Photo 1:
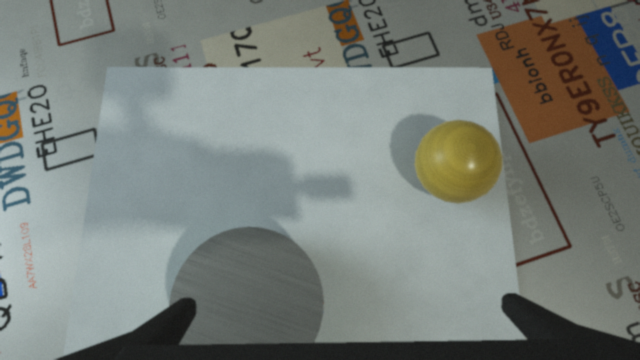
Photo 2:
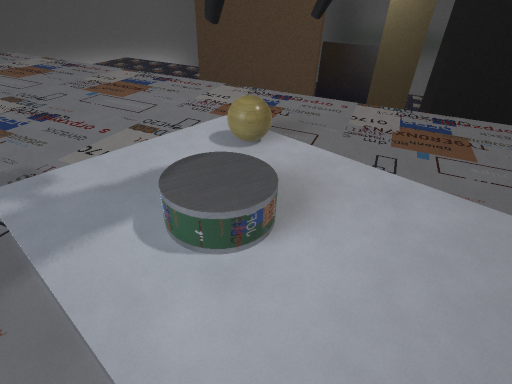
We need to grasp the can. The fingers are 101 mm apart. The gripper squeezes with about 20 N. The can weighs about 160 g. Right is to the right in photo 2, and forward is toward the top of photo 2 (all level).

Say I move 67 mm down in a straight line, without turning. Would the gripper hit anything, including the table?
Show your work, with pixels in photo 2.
Path of the gripper's tip: (272, 18) to (266, 118)
Height above the table: 134 mm to 67 mm
Nothing is in the way.
Answer: No.
